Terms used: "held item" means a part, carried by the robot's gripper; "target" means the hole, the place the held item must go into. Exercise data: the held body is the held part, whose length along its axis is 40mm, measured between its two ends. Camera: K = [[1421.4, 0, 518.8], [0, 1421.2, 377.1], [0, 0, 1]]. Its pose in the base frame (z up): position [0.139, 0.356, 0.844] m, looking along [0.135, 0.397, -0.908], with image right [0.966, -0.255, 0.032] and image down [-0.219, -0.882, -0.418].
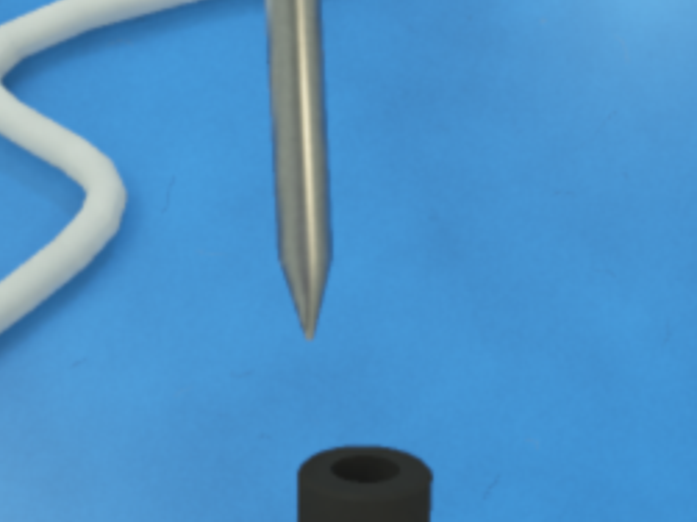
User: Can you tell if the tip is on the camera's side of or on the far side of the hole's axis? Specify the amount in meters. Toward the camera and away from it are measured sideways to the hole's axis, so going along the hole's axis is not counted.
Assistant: 0.0005 m to the camera's side
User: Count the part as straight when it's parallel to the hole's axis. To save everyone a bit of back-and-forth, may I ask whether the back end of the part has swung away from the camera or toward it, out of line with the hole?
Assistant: Away
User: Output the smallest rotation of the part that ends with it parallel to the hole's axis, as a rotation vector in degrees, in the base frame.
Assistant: [12, 0, -4]
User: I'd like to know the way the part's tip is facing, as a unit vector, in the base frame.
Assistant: [-0.17, -0.83, -0.54]
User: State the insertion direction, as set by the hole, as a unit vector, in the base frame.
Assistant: [-0.23, -0.68, -0.70]
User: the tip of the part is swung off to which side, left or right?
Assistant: right
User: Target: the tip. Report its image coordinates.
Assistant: (309, 339)
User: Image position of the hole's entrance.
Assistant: (365, 468)
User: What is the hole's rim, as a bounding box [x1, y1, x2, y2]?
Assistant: [330, 455, 400, 482]
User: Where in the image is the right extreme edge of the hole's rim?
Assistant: (400, 469)
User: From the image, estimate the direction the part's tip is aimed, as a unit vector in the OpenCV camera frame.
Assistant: [0.03, 0.99, 0.14]
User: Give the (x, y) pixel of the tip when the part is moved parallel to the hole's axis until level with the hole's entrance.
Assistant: (307, 470)
